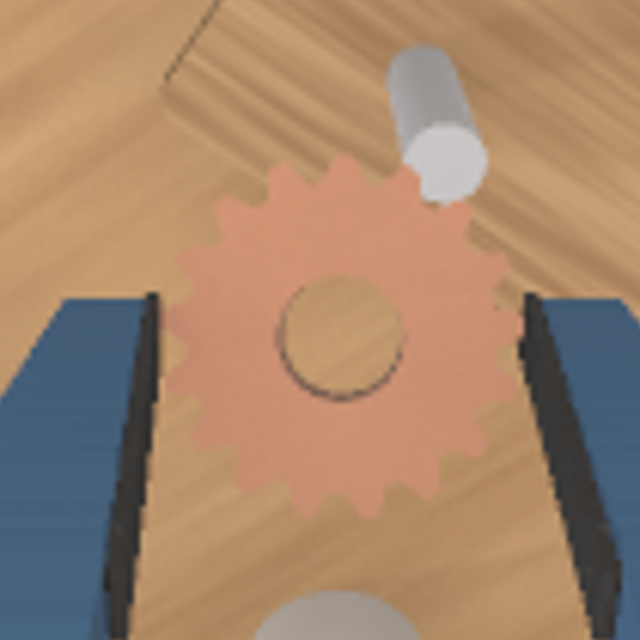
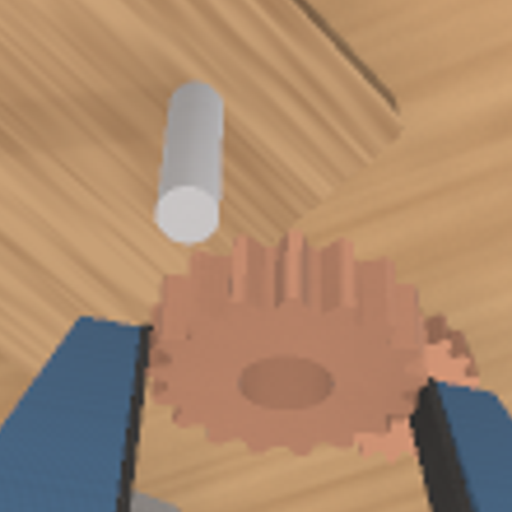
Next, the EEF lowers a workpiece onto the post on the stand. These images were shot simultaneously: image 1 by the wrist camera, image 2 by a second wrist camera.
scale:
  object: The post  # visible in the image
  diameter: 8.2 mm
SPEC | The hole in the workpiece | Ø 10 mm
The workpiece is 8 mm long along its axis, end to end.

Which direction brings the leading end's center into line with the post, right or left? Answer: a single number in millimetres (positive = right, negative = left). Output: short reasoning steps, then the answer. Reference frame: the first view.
Leading end at (342, 333), post at (445, 164)
Gap along the axis ≈ 30.2 mm
Pushed straight on, it lands at (334, 217)
Its miss has a component of 118.0 px left
Scale that way ≈ 10.02 px/mm
Offset = 118.0 / 10.02 = 11.8 mm
So: +11.8

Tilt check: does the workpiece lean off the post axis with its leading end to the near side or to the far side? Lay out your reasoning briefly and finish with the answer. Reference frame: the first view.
If it were straight, the workpiece would be seen about 23° from end-on
It's seen about 3° from end-on
Its back end leans 23 - 3 = 20° to the near side, so its leading end points to the far side
So: far side

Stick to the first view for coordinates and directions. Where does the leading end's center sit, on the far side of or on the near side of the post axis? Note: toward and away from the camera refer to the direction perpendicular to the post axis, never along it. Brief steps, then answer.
The first view: leading end at (342, 333), post at (445, 164)
The second view: leading end at (286, 321), post at (187, 215)
Let g be the gap along the axis, d the offset away from the first view's camera, and s the offset to the right in the first view
s ≈ -11.8 mm
In the first view it looks 11.1 mm out along the axis: 0.3 g + 0.95 d + 0.11 s = 11.1
In the second view it looks 10.2 mm out along the axis: 0.47 g - 0.88 d + 0.07 s = 10.2
Solving: g = 30.1 mm, d = 3.5 mm
So: far side

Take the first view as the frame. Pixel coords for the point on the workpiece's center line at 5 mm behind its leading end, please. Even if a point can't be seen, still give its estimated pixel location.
(341, 336)

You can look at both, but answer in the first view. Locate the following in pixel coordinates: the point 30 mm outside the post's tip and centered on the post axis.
(475, 270)

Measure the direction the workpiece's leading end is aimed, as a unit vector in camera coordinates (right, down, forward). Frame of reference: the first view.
[0.06, -0.08, 1.00]

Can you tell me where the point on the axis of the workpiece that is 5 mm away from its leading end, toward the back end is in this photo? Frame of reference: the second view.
(286, 359)

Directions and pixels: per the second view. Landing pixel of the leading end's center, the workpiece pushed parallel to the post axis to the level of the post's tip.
(280, 192)

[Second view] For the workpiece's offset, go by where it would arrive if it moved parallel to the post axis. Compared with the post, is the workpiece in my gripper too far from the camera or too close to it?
It's too close to the camera.

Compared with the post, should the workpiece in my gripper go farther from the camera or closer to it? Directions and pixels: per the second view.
It should go farther from the camera.
